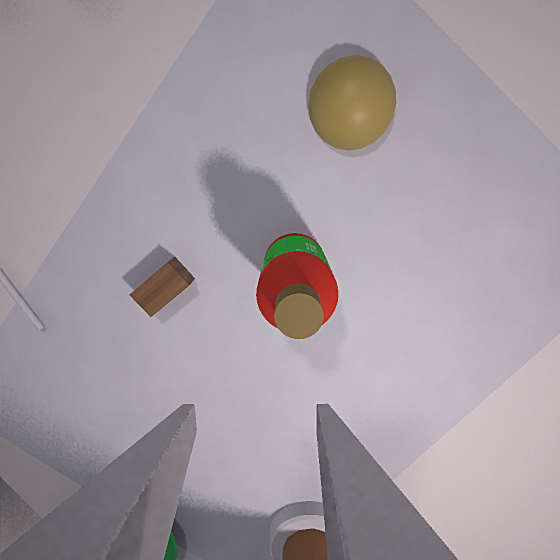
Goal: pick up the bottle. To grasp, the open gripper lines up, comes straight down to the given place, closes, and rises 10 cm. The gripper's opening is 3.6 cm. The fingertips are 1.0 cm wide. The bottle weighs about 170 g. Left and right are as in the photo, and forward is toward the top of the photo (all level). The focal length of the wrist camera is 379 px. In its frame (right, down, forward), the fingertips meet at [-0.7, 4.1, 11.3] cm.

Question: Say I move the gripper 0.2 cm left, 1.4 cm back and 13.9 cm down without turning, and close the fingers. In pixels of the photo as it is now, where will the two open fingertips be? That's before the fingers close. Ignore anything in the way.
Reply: [243, 304] and [297, 303]

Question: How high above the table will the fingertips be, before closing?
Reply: 9.4 cm

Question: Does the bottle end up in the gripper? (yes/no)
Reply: no

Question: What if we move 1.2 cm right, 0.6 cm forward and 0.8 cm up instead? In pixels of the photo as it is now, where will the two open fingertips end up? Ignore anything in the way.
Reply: [232, 417] and [364, 417]

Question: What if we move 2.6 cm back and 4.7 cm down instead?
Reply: [224, 400] and [306, 399]
